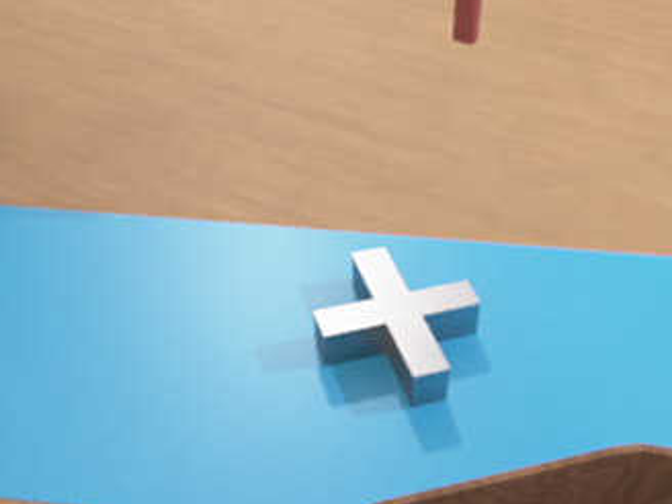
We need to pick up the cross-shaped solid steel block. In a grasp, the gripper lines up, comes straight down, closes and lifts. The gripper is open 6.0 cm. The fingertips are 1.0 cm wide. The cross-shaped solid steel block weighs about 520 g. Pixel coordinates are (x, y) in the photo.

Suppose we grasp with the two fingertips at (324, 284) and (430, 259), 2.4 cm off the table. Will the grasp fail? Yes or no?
Yes
